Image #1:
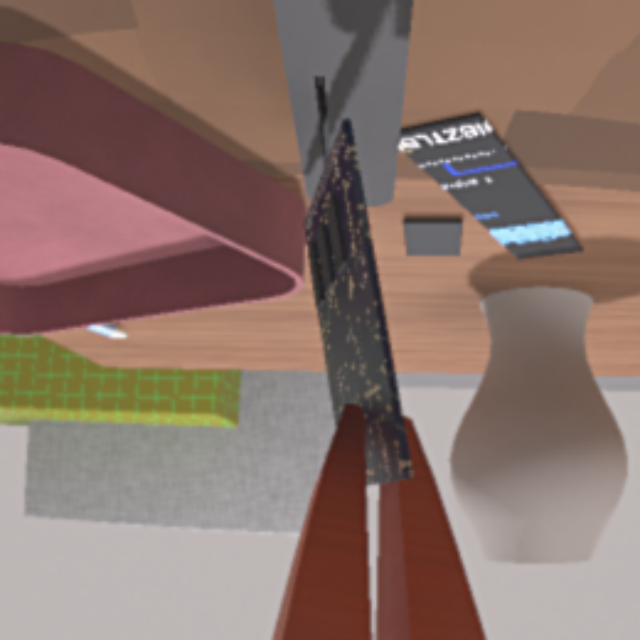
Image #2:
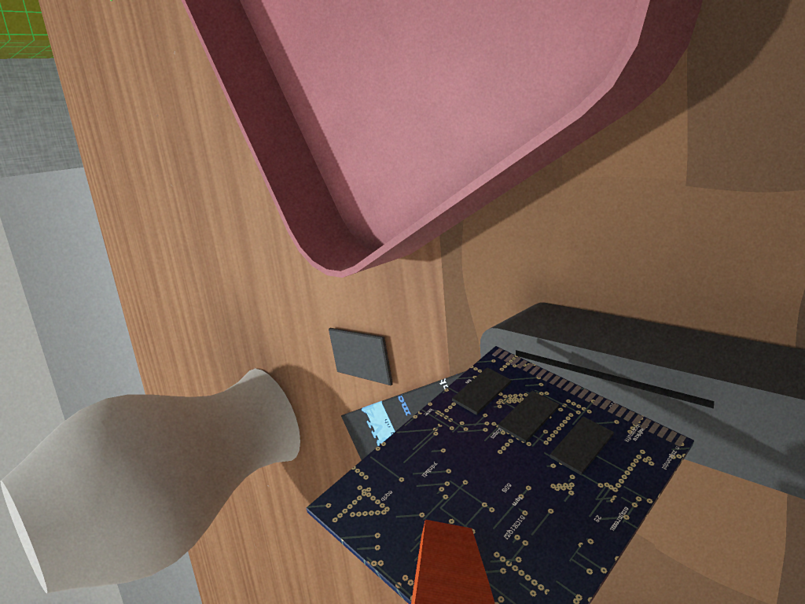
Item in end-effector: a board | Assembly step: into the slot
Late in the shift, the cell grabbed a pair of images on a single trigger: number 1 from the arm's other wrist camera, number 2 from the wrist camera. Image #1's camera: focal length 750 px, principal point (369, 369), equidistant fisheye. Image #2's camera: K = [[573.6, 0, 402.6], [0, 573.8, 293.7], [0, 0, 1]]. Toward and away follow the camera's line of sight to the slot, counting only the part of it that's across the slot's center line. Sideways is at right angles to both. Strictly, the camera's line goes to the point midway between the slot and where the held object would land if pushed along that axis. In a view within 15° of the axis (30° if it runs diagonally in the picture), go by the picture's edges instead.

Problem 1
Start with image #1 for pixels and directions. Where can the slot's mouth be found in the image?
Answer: (325, 139)
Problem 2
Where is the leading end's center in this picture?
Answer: (323, 177)
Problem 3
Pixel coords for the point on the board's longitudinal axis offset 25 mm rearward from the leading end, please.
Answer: (340, 282)
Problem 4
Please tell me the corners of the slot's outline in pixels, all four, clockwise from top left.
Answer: (314, 77), (324, 77), (333, 186), (326, 186)
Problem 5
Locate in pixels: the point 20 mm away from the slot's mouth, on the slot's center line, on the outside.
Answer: (321, 219)
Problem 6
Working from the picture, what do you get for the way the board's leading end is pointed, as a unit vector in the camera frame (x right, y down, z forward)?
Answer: [-0.16, -0.97, 0.15]
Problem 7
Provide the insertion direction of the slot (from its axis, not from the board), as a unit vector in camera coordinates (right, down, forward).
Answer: [0.02, -0.98, 0.17]
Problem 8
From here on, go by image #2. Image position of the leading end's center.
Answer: (584, 389)
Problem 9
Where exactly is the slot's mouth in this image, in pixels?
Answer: (602, 375)
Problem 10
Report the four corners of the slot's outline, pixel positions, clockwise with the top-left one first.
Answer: (516, 350), (712, 400), (711, 408), (516, 356)
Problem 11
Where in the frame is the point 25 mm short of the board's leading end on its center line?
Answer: (529, 449)
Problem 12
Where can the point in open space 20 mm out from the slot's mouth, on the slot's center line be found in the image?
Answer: (563, 406)
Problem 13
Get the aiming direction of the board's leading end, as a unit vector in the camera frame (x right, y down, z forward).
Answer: [0.68, -0.45, 0.58]
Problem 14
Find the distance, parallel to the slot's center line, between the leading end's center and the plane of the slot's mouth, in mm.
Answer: 9.6 mm
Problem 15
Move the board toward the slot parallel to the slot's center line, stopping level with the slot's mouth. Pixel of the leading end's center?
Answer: (601, 375)
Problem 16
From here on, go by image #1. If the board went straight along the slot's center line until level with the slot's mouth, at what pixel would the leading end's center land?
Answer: (325, 139)
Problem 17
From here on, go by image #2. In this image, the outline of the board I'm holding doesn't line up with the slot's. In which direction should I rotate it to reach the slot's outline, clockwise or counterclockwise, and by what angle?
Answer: Counterclockwise, 12°.
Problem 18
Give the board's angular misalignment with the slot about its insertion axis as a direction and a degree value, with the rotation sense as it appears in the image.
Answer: clockwise 12 deg
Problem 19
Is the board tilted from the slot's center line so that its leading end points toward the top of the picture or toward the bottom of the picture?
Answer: up
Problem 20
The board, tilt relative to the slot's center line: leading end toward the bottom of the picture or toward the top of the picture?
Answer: up
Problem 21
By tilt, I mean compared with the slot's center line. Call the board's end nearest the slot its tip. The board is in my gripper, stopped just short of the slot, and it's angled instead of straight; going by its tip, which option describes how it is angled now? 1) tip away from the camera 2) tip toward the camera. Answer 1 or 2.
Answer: 2
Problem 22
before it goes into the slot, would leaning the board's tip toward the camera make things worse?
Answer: yes
